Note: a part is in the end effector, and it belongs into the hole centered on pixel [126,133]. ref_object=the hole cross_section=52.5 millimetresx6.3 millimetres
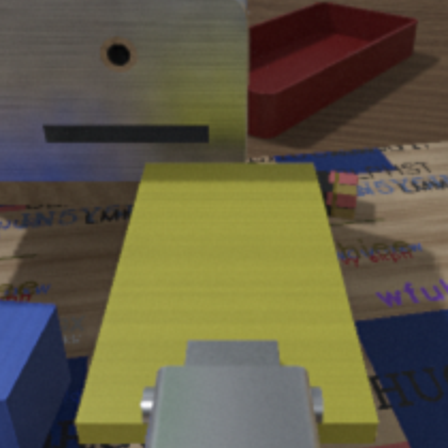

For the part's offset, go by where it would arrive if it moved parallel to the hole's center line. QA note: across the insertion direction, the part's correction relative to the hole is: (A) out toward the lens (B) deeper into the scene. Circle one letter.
A

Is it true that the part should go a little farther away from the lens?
No

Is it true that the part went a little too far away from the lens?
Yes

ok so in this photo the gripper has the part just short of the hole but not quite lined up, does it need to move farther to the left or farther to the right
farther to the left

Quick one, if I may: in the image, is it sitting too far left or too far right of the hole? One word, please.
right
